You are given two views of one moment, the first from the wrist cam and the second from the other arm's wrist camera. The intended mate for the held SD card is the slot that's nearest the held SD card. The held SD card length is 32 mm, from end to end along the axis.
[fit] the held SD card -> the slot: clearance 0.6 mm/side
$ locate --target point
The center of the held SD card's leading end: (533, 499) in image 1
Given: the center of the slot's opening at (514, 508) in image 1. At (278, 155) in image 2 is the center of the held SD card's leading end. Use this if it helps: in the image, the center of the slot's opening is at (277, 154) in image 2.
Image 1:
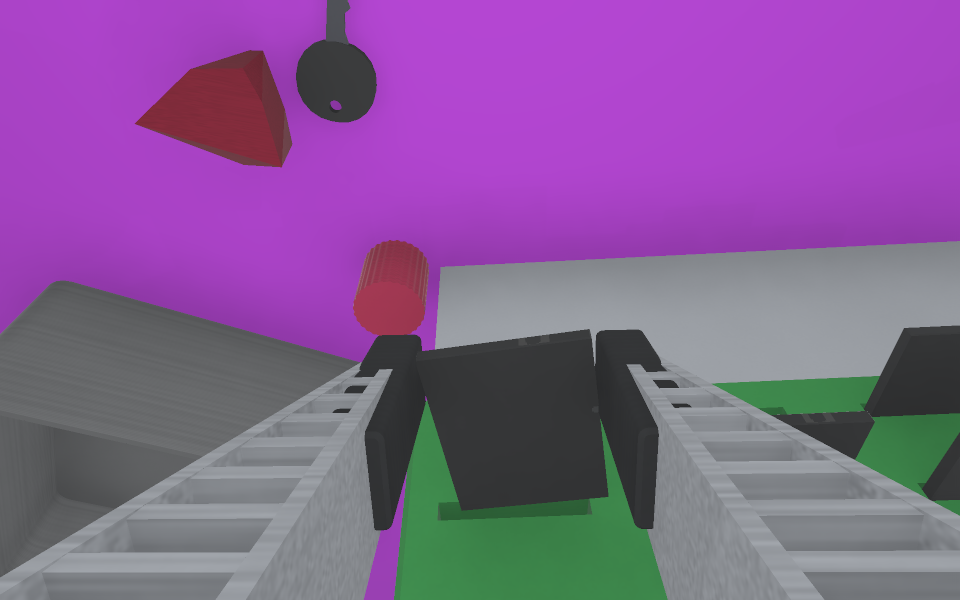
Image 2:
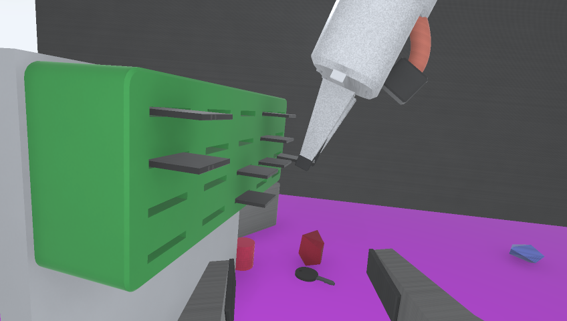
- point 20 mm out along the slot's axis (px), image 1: (512, 427)
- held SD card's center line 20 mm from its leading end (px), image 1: (515, 409)
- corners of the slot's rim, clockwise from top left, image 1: (438, 502), (588, 496), (592, 514), (437, 520)
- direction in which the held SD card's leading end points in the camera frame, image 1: [0.19, 0.83, 0.52]
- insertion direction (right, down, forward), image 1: [0.05, 0.80, 0.60]
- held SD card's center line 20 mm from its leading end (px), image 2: (300, 159)
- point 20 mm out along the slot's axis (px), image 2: (299, 157)
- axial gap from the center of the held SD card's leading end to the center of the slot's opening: 1.9 mm
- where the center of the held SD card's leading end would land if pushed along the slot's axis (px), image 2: (276, 155)
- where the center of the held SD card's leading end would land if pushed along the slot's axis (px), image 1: (533, 506)
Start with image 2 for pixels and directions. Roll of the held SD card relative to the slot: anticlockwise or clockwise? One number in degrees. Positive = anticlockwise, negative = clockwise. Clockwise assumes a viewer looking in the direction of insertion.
-2
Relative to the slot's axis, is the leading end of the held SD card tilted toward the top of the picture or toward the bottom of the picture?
up
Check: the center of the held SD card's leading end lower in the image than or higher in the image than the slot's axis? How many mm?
lower, 0.8 mm
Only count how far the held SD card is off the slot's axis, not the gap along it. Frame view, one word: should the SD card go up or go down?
up
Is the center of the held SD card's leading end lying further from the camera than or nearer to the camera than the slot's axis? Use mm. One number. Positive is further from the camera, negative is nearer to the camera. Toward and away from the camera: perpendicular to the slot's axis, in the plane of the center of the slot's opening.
-3.2
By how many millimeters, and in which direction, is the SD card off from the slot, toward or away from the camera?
3.2 mm toward the camera
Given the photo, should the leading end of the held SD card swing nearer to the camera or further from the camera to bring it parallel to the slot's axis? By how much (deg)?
further, 8 degrees
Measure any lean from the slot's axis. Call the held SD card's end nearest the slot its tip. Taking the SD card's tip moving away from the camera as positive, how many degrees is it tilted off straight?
-8°
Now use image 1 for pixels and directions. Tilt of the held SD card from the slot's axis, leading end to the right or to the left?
right
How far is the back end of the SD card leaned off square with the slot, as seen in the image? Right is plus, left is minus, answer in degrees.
-8°
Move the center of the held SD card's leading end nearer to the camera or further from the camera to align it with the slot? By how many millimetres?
nearer, 0.5 mm
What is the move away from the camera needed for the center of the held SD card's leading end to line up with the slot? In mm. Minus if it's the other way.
-0.5
